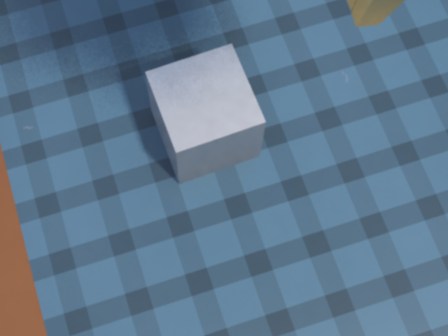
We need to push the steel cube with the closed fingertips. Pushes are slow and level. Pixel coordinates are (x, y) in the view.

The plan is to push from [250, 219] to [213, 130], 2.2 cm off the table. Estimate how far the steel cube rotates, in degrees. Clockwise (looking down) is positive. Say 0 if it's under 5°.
0
